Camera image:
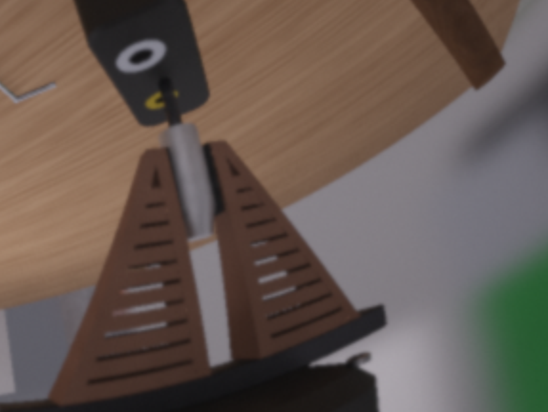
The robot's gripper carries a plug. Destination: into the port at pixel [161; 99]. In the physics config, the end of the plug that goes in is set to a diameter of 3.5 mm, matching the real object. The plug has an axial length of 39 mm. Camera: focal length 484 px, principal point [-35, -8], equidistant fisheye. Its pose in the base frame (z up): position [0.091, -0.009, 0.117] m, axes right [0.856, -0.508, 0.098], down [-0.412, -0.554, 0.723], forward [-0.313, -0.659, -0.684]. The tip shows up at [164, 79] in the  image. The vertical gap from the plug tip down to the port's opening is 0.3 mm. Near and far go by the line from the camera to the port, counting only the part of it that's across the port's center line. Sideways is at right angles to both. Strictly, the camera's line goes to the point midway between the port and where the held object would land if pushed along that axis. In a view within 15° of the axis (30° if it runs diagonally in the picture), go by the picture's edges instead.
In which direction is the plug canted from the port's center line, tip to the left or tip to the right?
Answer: Right
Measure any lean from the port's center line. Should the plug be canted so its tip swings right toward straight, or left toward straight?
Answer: Left
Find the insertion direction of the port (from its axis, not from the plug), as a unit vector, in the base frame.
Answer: [0.00, 0.00, -1.00]
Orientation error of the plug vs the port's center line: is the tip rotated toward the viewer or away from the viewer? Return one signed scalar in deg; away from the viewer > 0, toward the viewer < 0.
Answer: -1.2
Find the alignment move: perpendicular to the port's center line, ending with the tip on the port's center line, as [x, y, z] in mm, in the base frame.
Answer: [-2.6, -10.6, 0.0]
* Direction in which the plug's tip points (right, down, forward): [-0.02, -0.77, 0.64]
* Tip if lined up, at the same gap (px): [161, 100]
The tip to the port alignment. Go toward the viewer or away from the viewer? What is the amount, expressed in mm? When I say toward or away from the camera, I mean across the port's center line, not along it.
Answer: Away, 10.7 mm
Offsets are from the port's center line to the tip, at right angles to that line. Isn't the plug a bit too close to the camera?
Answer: Yes
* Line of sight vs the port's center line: 65.2 degrees
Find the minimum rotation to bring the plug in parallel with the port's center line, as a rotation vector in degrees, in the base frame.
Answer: [-1, 6, 0]
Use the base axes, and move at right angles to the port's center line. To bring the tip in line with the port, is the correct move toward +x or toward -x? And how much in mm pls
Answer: -x, 2.6 mm
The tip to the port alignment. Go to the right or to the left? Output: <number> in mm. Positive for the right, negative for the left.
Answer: -2.3
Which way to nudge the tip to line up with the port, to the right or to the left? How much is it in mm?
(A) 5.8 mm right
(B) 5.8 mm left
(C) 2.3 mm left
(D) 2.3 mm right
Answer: C
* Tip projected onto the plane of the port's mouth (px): [163, 78]
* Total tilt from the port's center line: 5.6 degrees
